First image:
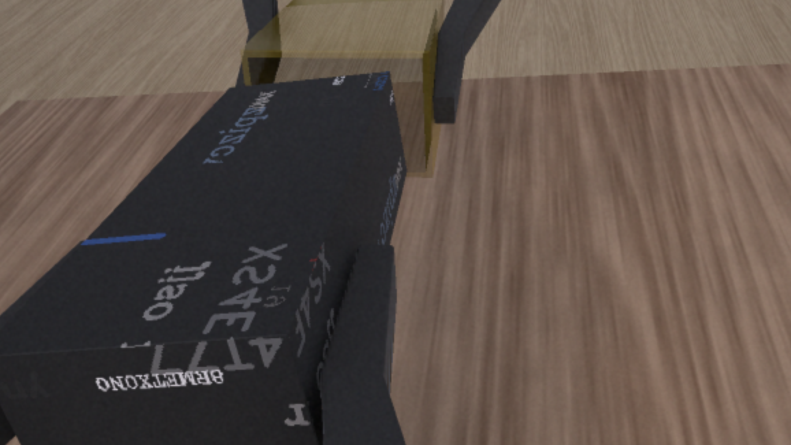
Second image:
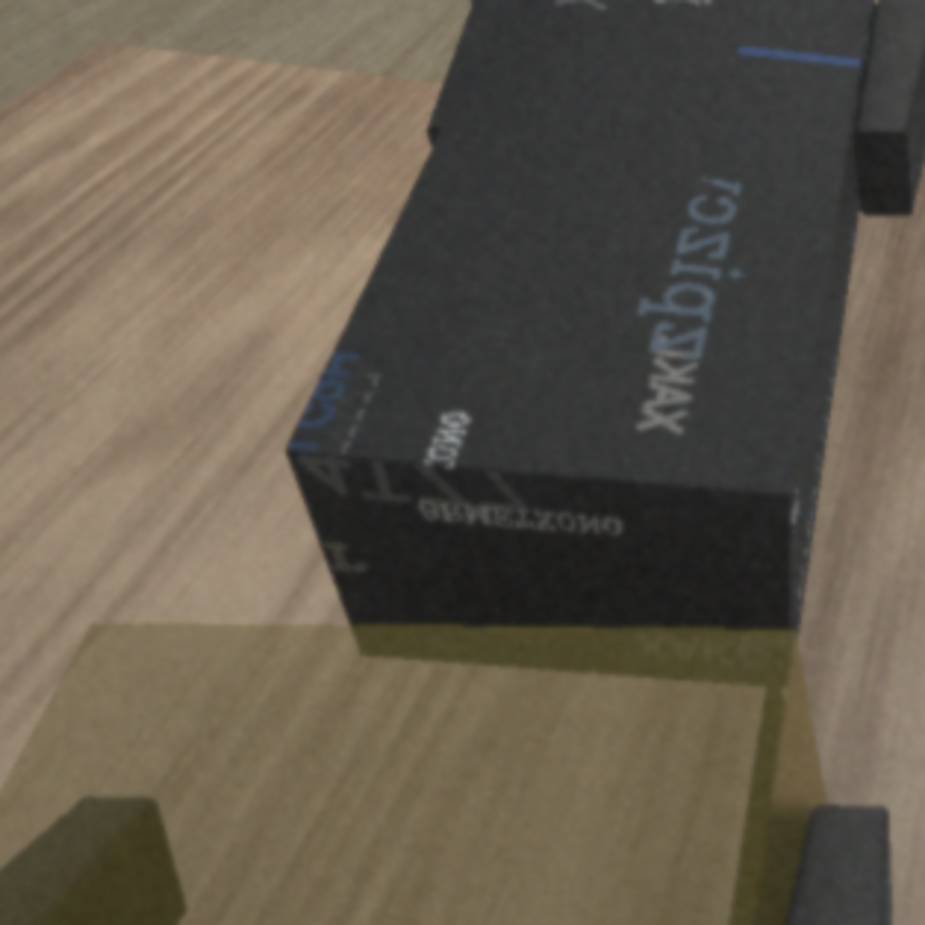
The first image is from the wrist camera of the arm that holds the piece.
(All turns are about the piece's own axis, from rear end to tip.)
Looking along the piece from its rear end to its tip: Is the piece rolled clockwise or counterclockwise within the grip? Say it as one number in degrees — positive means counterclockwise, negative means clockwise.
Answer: +7
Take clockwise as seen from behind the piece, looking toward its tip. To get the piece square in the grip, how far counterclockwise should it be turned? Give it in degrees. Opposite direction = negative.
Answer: -7
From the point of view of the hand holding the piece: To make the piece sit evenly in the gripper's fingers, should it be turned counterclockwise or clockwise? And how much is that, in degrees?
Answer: Clockwise, 7°
